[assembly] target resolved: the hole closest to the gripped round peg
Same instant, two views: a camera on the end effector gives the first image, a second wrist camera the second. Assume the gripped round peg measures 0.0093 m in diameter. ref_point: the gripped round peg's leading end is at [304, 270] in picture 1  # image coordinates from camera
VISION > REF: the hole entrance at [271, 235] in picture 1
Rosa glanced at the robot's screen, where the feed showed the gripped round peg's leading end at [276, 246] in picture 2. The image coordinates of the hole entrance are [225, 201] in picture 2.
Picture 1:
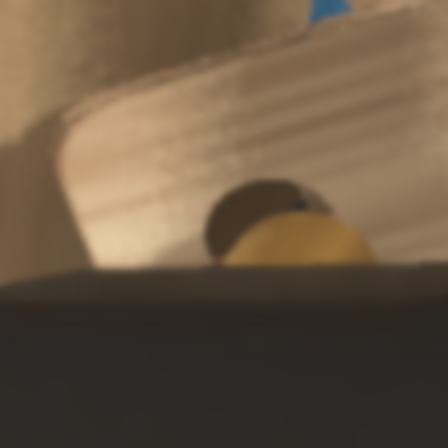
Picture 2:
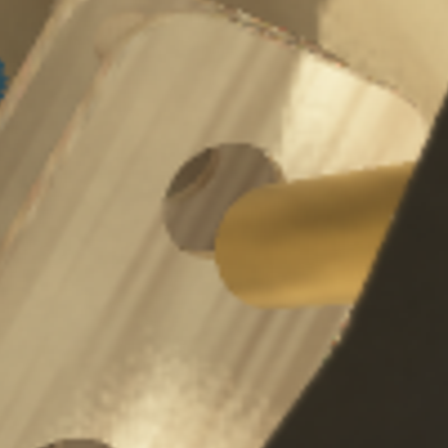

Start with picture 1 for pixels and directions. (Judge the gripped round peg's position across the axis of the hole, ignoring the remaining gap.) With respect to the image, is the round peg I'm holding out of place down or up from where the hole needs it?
down

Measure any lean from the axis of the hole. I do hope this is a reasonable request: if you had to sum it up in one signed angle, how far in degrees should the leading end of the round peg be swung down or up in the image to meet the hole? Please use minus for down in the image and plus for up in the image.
-11°

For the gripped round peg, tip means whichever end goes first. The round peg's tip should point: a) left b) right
a

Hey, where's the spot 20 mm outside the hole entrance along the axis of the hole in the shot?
[314, 271]

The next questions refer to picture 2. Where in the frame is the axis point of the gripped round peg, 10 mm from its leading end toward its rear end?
[341, 238]

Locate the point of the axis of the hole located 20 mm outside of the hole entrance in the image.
[323, 276]

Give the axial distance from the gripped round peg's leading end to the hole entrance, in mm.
13 mm

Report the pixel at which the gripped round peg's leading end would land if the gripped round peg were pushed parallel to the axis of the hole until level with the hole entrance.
[214, 197]

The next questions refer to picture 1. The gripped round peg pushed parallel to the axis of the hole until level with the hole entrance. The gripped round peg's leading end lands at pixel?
[276, 246]
